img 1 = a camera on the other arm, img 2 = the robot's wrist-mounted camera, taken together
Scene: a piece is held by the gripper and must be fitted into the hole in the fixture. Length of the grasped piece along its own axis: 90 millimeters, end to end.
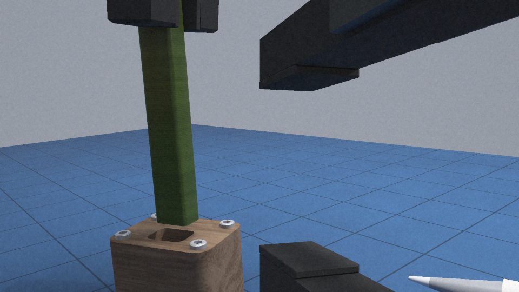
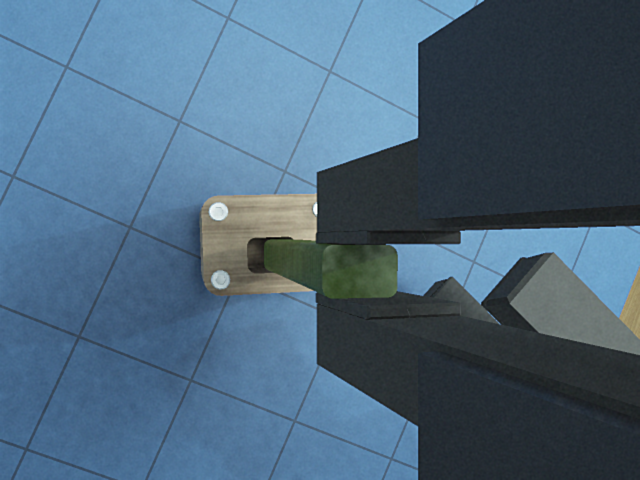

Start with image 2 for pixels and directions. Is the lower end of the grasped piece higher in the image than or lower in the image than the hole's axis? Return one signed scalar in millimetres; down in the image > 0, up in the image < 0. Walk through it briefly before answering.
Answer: Tip at (286,254), hole at (272,254)
Gap along the axis ≈ 6.4 mm
Pushed straight in, it lands at (283,254)
Its miss has a component of 0.6 px up in the image
Scale that way ≈ 2.91 px/mm
Offset = 0.6 / 2.91 = 0.2 mm
Answer: -0.2

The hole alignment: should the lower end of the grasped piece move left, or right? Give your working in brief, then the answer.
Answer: Tip at (286,254), hole at (272,254)
Gap along the axis ≈ 6.4 mm
Pushed straight in, it lands at (283,254)
Its miss has a component of 11.5 px right
Scale that way ≈ 2.88 px/mm
Offset = 11.5 / 2.88 = 4.0 mm
Answer: left

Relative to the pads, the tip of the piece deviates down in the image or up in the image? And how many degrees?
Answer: up, 1°

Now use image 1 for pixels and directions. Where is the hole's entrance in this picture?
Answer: (171,234)

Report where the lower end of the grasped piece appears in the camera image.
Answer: (178,220)

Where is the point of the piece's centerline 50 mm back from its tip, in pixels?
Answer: (166,94)

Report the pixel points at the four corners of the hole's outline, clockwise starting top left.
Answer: (144,238), (162,227), (197,231), (180,242)

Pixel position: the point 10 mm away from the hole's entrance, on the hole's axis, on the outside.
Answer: (168,211)

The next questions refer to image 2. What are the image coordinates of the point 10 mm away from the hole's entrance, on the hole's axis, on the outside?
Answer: (276,256)

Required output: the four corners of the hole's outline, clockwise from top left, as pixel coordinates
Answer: (246,237), (295,236), (297,271), (247,274)

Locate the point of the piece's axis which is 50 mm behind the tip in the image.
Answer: (317,261)

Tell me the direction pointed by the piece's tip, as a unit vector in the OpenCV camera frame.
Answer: [-0.21, -0.01, 0.98]

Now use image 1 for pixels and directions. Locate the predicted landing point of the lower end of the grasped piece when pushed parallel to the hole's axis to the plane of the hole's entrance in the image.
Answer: (179,235)

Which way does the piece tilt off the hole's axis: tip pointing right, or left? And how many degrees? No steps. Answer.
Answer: 0°
